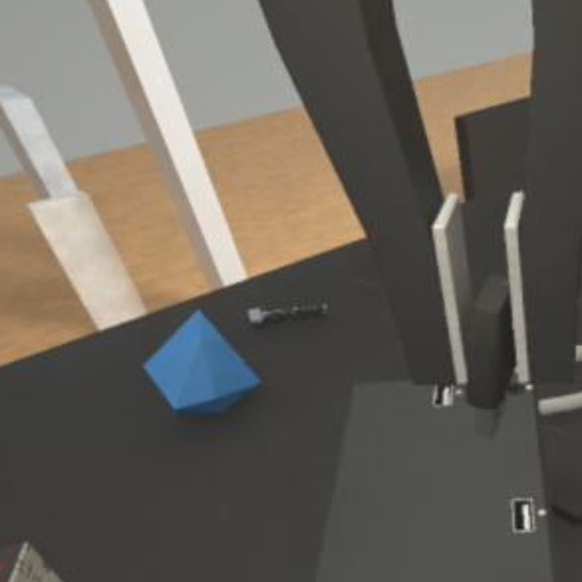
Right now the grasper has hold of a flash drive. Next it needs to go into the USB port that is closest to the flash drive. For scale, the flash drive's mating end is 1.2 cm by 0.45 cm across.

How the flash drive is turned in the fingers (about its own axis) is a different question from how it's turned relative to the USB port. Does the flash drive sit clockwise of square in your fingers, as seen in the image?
Yes

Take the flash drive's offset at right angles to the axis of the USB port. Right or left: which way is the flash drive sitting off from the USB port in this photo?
left

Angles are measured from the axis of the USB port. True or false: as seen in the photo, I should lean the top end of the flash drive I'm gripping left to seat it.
True

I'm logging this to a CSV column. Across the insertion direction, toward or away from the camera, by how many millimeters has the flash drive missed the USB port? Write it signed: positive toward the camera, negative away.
-2

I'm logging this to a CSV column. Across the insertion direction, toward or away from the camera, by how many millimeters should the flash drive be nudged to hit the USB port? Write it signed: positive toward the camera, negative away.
2

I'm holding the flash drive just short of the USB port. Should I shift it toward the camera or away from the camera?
I should shift it toward the camera.

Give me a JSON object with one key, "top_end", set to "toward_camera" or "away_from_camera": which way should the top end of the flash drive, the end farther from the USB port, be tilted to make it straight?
{"top_end": "away_from_camera"}

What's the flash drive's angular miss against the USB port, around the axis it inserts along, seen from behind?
19 degrees clockwise

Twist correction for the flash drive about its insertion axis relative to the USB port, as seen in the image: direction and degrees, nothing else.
counterclockwise 19°

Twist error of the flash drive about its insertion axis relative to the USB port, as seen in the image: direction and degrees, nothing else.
clockwise 19°
